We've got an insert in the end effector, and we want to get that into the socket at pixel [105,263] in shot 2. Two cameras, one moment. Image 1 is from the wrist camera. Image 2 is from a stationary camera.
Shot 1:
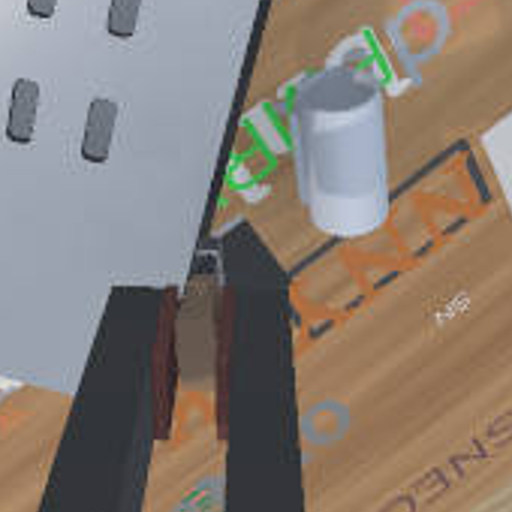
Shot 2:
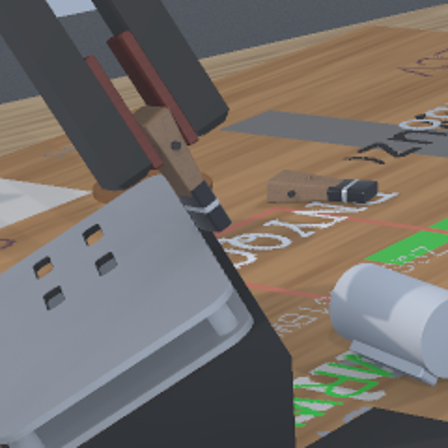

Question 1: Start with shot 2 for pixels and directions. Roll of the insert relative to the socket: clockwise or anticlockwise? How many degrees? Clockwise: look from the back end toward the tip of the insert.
anticlockwise, 18°
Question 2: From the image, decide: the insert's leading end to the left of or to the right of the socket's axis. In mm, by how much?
right, 25.7 mm
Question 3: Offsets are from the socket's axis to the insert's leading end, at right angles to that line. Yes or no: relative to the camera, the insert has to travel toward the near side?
No
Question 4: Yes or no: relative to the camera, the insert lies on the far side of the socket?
No
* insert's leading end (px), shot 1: [212, 262]
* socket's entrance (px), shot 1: [98, 131]
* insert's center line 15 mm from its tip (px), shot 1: [205, 306]
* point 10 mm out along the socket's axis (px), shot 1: [87, 154]
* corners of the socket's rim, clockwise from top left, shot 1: [92, 97], [117, 103], [104, 163], [80, 157]
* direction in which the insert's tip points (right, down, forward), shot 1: [0.01, -0.40, 0.92]
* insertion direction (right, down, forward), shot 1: [0.01, -0.40, 0.92]
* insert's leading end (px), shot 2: [215, 225]
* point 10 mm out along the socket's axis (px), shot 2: [82, 229]
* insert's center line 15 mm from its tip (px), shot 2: [180, 171]
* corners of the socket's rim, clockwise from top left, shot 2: [94, 261], [110, 251], [117, 266], [101, 276]
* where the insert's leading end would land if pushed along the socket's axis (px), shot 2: [216, 226]
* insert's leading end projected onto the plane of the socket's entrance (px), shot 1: [212, 262]
